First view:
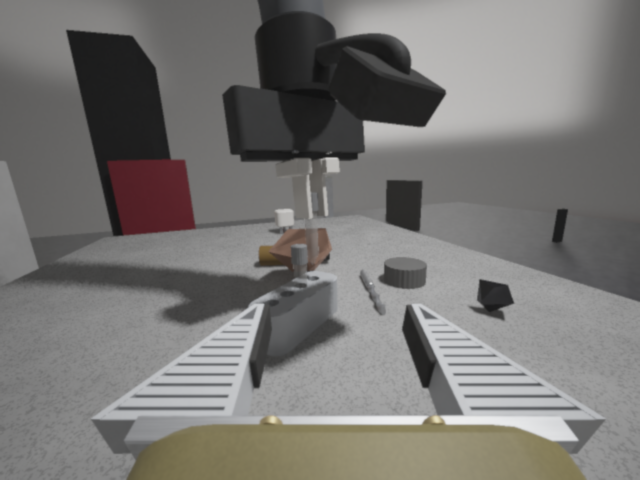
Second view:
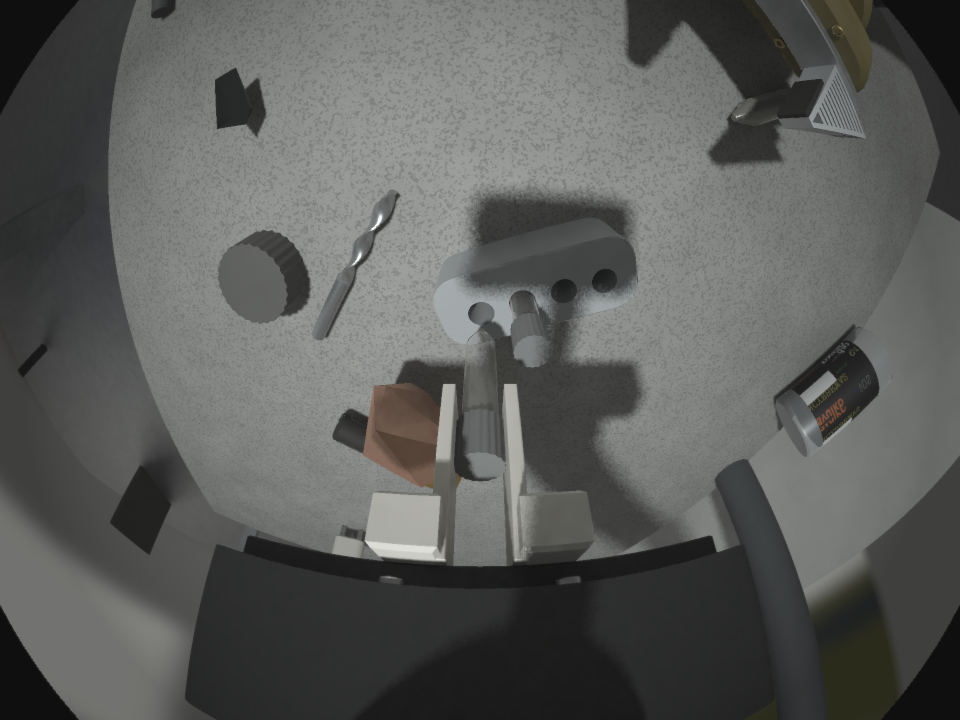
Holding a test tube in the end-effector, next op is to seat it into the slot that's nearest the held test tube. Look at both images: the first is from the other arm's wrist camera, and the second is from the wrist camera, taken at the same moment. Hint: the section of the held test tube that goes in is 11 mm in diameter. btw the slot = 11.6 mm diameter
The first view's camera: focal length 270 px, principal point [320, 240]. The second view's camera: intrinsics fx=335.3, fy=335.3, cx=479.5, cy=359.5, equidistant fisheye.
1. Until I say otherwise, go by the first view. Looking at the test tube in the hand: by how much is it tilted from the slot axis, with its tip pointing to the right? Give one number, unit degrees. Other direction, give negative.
-0.3
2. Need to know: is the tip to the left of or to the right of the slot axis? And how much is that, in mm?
0 mm
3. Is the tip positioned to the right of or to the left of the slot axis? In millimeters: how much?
0 mm
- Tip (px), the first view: [312, 264]
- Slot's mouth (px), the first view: [313, 278]
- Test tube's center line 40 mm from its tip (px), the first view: [311, 221]
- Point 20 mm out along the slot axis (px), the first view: [312, 257]
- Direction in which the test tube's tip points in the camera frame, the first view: [0.03, 0.97, 0.24]
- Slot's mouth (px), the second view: [481, 313]
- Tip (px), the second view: [480, 331]
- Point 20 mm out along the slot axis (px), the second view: [481, 339]
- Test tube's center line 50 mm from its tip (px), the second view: [480, 426]
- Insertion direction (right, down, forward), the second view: [0.00, -0.61, 0.79]
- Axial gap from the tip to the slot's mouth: 14 mm
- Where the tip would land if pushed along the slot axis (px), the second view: [480, 313]
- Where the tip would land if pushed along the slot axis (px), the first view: [313, 278]
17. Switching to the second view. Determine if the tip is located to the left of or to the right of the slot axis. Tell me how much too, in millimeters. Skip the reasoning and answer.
0 mm
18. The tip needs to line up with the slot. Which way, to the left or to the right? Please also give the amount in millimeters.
0 mm
